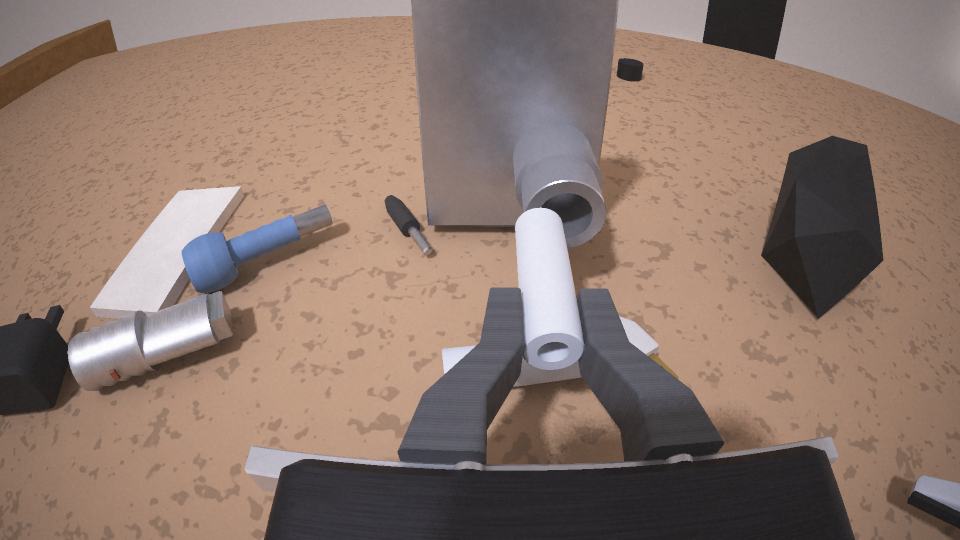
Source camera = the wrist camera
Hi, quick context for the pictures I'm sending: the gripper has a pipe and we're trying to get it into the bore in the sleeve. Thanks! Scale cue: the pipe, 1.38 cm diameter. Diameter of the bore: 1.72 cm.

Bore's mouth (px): (565, 216)
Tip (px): (538, 227)
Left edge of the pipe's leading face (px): (515, 231)
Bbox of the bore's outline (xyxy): [538, 193, 592, 238]
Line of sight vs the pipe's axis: 37°
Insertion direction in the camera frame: [0.02, -0.66, 0.75]
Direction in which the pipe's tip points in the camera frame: [0.02, -0.66, 0.75]
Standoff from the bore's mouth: 10 mm
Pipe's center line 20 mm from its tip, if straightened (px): (544, 273)
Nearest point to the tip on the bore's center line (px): (569, 235)
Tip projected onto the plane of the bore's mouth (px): (536, 208)
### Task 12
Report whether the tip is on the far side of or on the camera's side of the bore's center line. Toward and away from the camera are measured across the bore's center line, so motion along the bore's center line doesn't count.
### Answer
Camera's side
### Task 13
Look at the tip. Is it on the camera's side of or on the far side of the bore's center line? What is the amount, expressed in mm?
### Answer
5 mm to the camera's side
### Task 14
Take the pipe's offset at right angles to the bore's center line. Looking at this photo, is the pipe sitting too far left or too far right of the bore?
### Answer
It's sitting too far left.
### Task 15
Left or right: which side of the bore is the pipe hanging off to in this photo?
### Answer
left
